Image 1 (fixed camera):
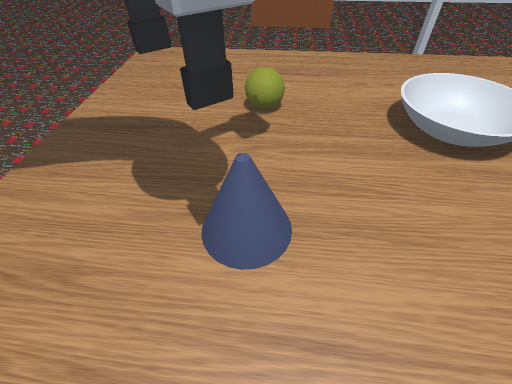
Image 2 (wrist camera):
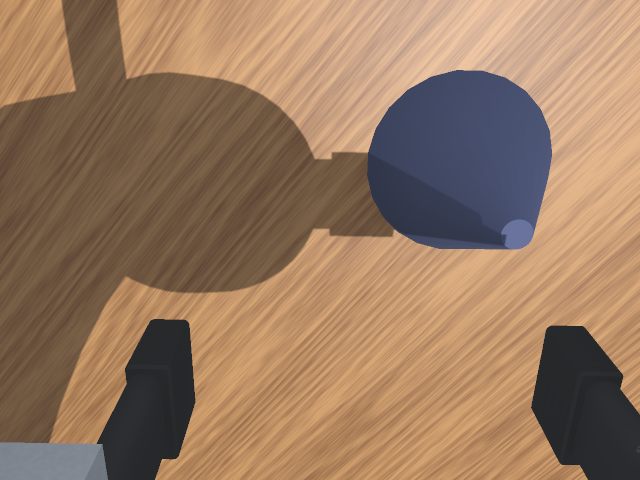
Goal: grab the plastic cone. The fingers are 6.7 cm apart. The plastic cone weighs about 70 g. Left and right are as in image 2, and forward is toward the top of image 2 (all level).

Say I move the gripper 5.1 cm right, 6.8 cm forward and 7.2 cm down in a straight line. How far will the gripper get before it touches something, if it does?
All the way
